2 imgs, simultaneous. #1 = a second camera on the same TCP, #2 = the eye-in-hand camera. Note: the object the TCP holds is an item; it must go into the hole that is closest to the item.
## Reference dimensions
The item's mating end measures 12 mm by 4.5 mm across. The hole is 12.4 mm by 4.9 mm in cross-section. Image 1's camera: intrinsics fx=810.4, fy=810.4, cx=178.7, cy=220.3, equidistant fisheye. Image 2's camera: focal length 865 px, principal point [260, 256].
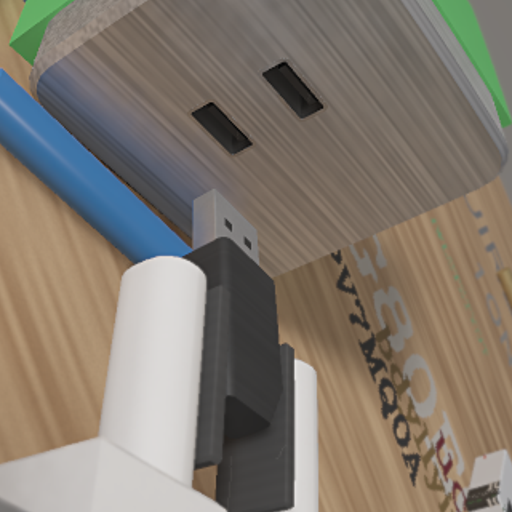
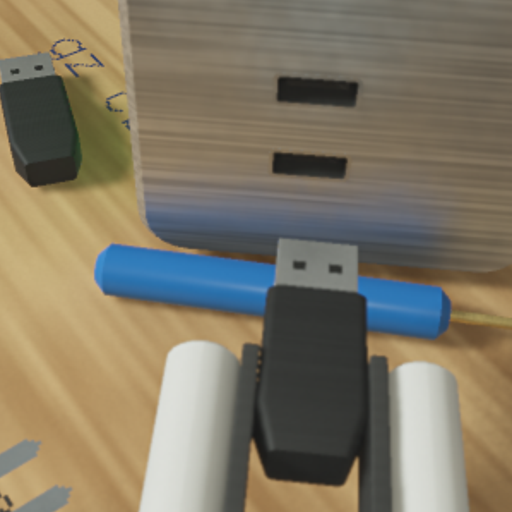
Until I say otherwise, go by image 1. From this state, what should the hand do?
Swing the item's tail end 3° to the left and 3° further from the camera, pivoting on its tip. Shift the item 1.3 mm to the left and 1.4 mm nearer to the camera. Then slide it straight in.
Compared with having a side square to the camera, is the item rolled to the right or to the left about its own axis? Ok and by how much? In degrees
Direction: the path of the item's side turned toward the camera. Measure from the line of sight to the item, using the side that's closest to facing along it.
left, 34°
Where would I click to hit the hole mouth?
[222, 129]
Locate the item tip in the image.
[225, 215]
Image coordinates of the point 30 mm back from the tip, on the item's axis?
[230, 366]
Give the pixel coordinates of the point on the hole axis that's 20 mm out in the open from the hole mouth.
[217, 211]
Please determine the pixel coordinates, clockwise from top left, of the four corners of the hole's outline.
[189, 113], [212, 100], [253, 144], [232, 155]
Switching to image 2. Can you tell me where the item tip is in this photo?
[317, 251]
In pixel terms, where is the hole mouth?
[309, 165]
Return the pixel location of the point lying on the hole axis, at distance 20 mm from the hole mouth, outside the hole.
[304, 254]
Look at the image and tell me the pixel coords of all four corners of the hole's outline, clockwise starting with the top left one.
[273, 151], [348, 157], [344, 179], [271, 173]
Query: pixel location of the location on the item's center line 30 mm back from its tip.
[309, 412]
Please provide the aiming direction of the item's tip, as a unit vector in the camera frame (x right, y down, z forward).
[0.08, -0.68, 0.73]
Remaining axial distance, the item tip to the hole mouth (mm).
19.5 mm
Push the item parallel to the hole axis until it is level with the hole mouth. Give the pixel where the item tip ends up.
[320, 165]
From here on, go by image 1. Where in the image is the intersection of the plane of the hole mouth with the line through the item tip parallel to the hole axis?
[229, 135]
